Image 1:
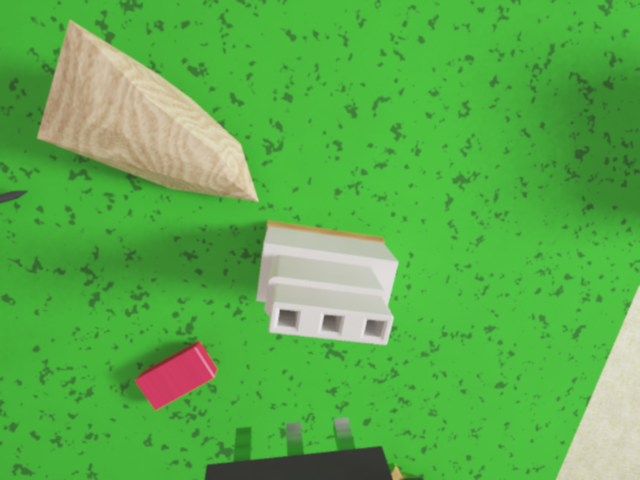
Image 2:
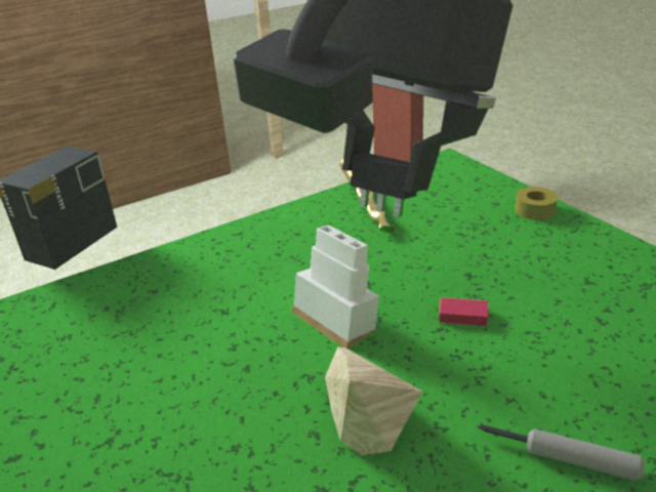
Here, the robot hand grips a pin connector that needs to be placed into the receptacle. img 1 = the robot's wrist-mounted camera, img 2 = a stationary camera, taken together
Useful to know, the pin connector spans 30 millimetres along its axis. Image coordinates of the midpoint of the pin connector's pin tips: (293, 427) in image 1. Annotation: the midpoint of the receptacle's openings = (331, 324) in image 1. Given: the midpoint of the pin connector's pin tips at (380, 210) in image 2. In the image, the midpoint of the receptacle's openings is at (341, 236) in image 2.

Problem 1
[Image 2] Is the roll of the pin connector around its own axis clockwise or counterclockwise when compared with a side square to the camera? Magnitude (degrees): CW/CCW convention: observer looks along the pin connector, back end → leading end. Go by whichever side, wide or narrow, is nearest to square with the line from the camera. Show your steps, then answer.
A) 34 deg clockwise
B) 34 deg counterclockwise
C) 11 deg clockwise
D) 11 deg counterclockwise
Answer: Across its leading end, its midline runs from (361, 205) to (400, 216)
Square to the camera, that would run from (356, 208) to (404, 213)
So it's rolled about 34° clockwise
Answer: A
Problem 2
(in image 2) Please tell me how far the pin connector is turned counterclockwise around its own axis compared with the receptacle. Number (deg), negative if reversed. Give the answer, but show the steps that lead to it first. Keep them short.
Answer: Across its leading end, its midline runs from (361, 205) to (400, 216)
Matched to the receptacle, that would run from (363, 205) to (398, 216)
So it's rolled about 8° counterclockwise
Answer: 8
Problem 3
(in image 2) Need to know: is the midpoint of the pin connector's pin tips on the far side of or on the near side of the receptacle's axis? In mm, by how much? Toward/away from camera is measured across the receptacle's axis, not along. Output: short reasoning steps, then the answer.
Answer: Image 2: leading end at (380, 210), receptacle at (341, 236)
Image 1: leading end at (293, 427), receptacle at (331, 324)
Let g be the gap along the axis, d the offset away from image 2's camera, and s the offset to the right in image 2
s ≈ 20.3 mm
In image 2 it looks 16.6 mm out along the axis: 0.91 g + 0.41 d - 0.01 s = 16.6
In image 1 it looks 22.7 mm out along the axis: 0.52 g + 0.78 d + 0.34 s = 22.7
Solving: g = 13.3 mm, d = 11.4 mm
Answer: 11.4 mm to the far side
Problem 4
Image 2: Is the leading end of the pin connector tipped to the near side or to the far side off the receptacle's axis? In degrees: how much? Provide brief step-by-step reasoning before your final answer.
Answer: If it were straight, the pin connector would be seen about 68° from end-on
It's seen about 75° from end-on
Its back end leans 75 - 68 = 7° to the far side, so its leading end points to the near side
Answer: 7 deg to the near side
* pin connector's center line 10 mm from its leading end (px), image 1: (296, 467)
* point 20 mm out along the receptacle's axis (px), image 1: (340, 373)
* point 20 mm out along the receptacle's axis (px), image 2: (344, 203)
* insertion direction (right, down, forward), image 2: [-0.07, 0.90, 0.43]
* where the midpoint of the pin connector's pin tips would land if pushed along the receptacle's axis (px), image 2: (378, 232)
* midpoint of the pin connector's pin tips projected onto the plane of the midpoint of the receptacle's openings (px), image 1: (293, 389)
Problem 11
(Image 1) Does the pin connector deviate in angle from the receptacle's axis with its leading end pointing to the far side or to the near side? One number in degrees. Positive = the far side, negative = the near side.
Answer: -6
